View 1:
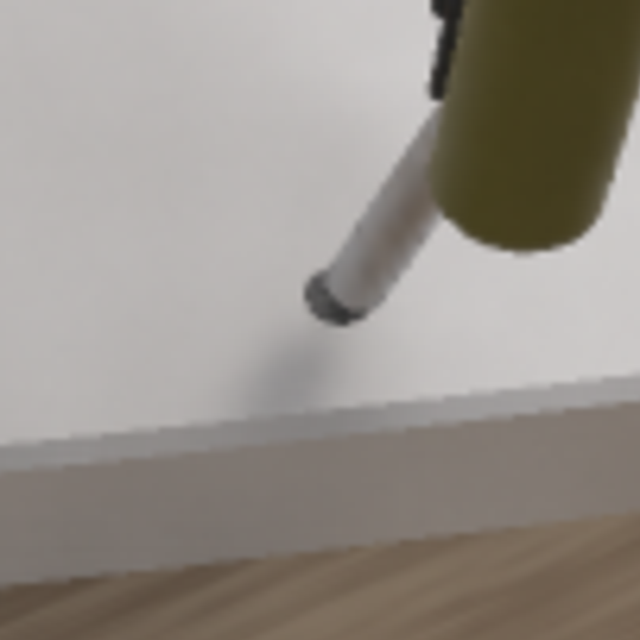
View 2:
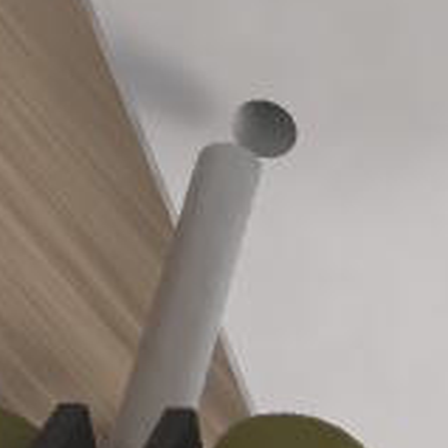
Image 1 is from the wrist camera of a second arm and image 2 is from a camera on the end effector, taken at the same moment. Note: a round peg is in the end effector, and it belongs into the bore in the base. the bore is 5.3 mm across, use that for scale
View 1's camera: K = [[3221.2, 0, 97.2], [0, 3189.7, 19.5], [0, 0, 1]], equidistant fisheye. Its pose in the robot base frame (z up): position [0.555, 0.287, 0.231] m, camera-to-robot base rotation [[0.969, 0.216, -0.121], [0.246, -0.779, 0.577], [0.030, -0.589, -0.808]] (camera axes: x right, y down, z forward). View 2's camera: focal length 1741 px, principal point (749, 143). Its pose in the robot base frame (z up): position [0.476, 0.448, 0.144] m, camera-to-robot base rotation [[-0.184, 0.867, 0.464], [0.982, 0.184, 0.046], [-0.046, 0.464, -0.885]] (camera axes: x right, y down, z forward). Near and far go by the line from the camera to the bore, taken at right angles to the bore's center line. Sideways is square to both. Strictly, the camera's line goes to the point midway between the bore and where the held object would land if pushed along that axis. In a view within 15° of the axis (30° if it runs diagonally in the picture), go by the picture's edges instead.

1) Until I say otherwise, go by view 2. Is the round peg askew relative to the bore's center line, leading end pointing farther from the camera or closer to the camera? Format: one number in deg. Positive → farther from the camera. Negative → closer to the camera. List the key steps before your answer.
If it were straight, the round peg would be seen about 34° from end-on
It's seen about 46° from end-on
Its rear end leans 46 - 34 = 12° farther from the camera, so its leading end points closer to the camera
Answer: -12
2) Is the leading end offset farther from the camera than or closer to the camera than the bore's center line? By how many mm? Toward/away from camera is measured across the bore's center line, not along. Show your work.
View 2: leading end at (229, 164), bore at (264, 129)
View 1: leading end at (356, 284), bore at (339, 295)
Let g be the gap along the axis, d the offset away from view 2's camera, and s the offset to the right in view 2
s ≈ -0.7 mm
In view 2 it looks 3.8 mm out along the axis: 0.54 g + 0.84 d = 3.8
In view 1 it looks 1.1 mm out along the axis: 0.53 g - 0.4 d + 0.75 s = 1.1
Solving: g = 4.4 mm, d = 1.7 mm
Answer: Farther, 1.7 mm
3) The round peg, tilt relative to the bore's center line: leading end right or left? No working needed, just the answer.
Left
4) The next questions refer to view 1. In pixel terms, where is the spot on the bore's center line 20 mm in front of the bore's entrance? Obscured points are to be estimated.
(365, 151)
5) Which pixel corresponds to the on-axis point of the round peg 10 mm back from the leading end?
(406, 211)
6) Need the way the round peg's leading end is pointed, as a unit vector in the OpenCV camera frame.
[-0.30, 0.59, 0.75]
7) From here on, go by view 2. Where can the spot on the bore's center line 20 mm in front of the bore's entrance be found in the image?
(181, 258)
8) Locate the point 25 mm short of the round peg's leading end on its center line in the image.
(155, 419)
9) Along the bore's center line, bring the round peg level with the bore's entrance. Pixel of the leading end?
(246, 138)
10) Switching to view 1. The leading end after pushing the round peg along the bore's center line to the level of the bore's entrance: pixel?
(350, 313)
